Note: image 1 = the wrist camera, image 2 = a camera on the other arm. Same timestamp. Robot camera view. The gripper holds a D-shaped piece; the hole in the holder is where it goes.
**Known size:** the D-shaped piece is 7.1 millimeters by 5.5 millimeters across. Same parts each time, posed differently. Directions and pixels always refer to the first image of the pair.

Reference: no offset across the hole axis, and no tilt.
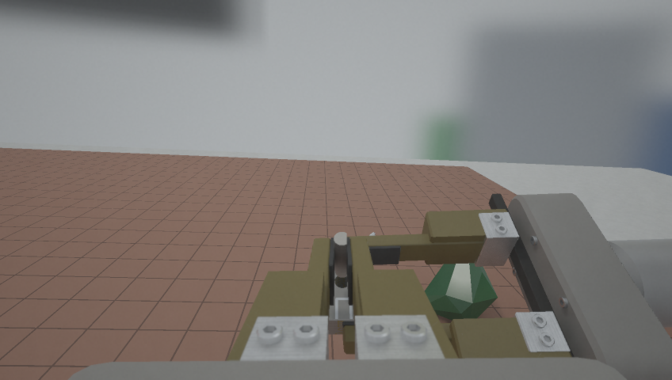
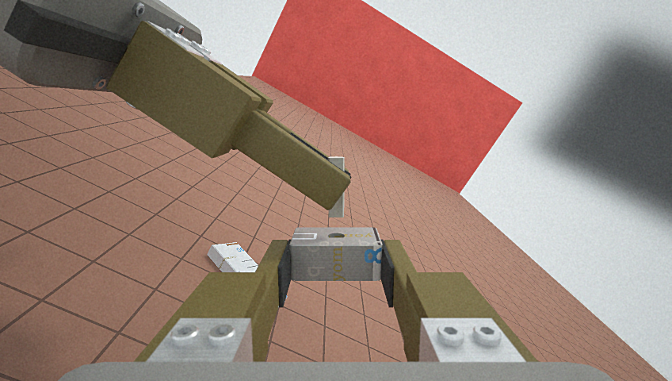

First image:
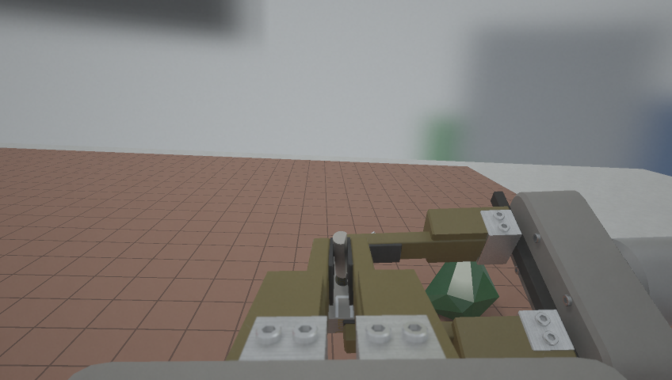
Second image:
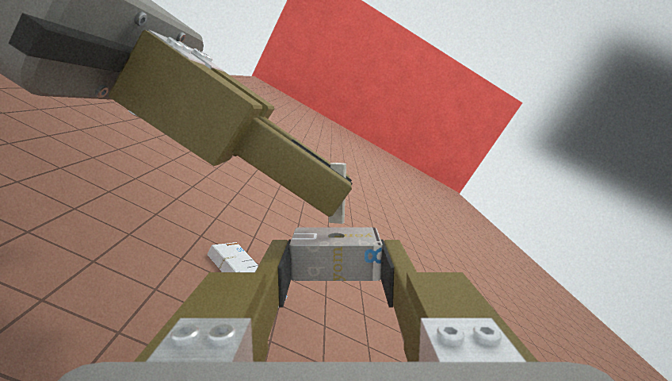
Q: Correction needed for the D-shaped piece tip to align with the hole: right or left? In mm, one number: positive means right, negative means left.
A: 0.0
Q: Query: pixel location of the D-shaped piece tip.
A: (342, 271)
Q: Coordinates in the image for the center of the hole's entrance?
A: (342, 279)

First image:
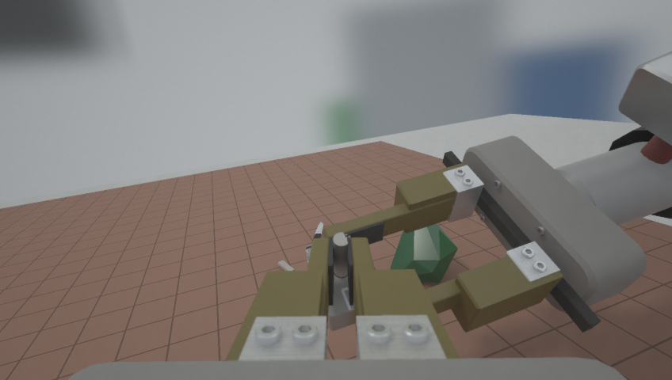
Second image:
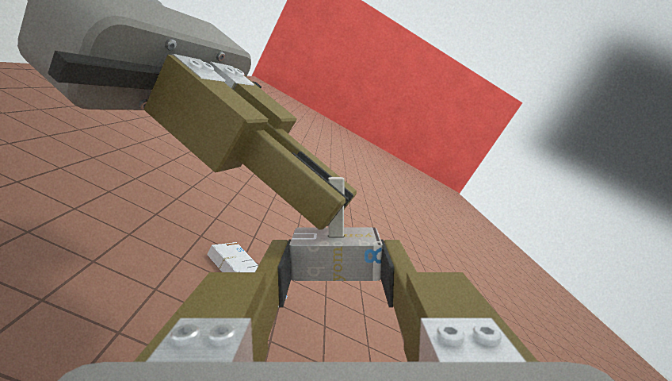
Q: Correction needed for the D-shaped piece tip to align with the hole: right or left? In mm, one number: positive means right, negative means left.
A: 0.0
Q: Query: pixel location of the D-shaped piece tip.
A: (341, 270)
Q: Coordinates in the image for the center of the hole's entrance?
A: (341, 270)
